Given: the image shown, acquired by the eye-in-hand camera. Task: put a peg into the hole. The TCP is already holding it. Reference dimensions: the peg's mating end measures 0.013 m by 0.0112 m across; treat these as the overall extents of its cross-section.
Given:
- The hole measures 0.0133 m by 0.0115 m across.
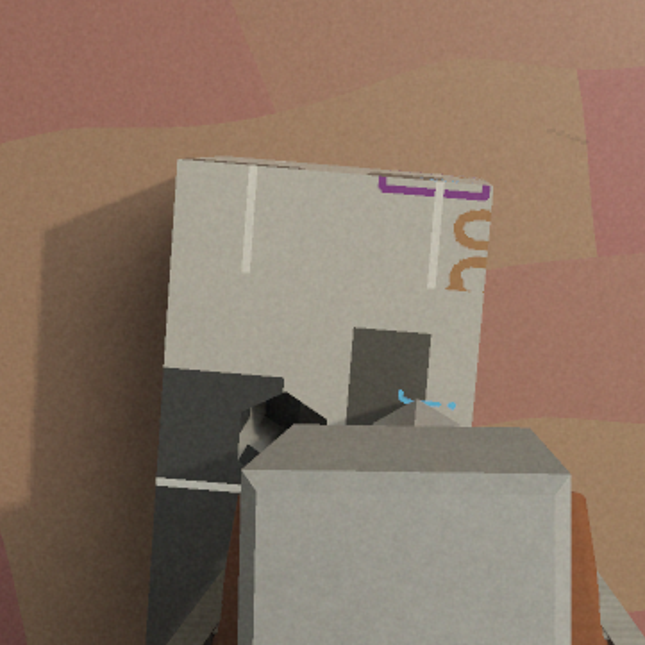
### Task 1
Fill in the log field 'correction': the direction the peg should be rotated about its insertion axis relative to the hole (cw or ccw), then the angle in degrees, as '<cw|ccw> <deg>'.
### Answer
cw 4

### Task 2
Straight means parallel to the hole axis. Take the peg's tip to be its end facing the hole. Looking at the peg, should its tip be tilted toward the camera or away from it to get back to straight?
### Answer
toward

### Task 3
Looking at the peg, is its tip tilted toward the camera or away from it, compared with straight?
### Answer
away

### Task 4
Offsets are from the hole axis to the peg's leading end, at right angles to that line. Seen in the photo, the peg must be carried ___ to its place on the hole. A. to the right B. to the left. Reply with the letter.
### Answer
B

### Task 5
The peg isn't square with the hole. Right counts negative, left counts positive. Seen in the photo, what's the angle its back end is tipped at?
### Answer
2°

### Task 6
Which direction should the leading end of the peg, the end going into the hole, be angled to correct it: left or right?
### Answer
left

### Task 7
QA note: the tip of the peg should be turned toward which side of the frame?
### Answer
Left
